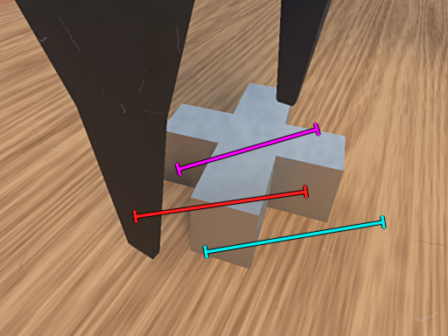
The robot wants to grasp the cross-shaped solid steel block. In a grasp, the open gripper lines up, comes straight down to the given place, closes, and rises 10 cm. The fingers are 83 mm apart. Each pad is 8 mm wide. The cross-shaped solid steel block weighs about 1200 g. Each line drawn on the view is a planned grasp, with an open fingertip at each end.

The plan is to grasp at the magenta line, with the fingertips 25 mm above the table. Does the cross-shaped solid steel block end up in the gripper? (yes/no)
yes
